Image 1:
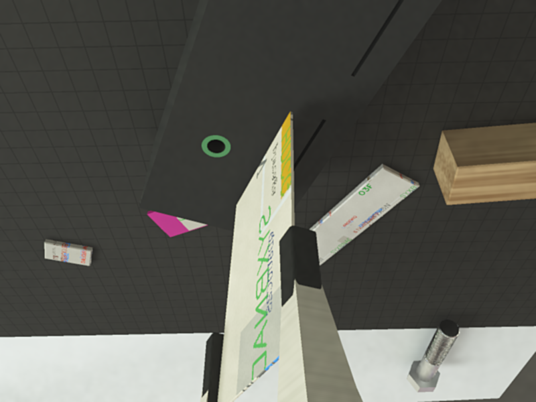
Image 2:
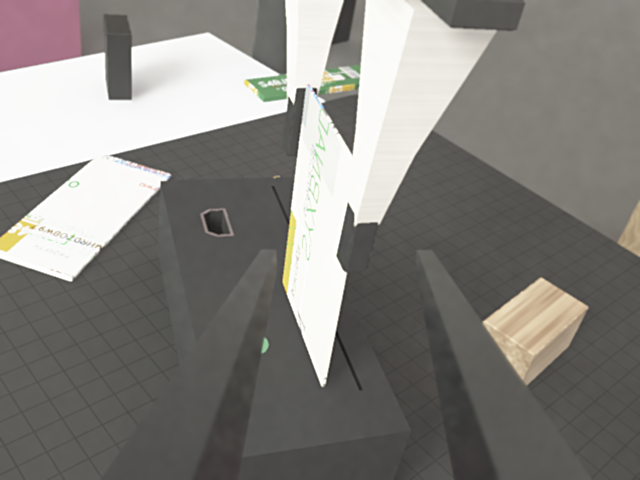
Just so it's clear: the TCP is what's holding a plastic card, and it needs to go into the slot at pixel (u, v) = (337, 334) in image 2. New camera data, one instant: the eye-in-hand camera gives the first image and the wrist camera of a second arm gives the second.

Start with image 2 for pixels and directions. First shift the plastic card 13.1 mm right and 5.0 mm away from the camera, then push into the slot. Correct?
Yes. It's already straight, so go ahead.
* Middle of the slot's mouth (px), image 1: (292, 169)
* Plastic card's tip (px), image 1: (261, 163)
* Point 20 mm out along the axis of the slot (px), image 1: (295, 206)
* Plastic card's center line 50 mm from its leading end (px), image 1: (256, 270)
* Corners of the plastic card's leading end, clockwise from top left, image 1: (288, 114), (290, 114), (239, 203), (237, 202)
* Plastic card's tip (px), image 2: (302, 330)
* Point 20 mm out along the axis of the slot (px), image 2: (346, 295)
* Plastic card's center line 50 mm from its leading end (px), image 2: (318, 222)
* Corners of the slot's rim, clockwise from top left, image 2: (315, 288), (318, 288), (362, 388), (358, 388)
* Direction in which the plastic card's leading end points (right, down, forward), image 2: [-0.12, 0.78, 0.61]
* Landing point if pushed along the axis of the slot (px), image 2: (301, 336)
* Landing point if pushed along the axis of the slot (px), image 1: (261, 157)
